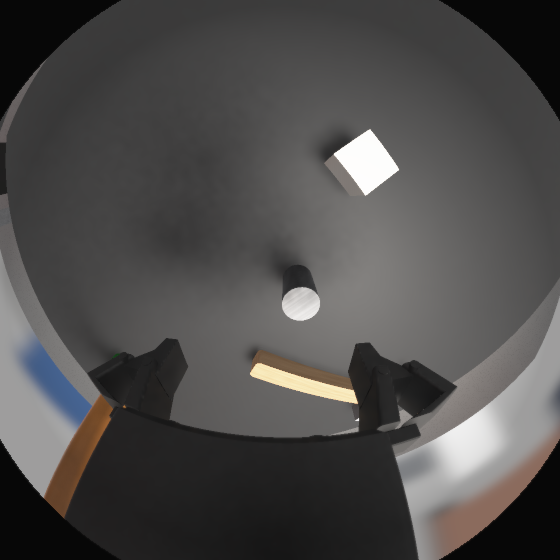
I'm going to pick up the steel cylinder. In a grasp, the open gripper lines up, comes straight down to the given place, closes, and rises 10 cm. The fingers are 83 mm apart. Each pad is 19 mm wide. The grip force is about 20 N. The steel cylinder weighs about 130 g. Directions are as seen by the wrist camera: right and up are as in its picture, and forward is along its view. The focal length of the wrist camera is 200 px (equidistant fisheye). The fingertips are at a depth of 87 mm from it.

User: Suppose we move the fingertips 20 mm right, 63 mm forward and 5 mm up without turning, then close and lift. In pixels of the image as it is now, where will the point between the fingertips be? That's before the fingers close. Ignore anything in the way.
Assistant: [296, 322]

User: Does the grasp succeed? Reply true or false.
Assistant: false

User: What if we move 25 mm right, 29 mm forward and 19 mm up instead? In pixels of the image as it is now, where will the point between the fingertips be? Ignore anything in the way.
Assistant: [309, 310]

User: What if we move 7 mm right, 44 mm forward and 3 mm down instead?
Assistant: [279, 339]
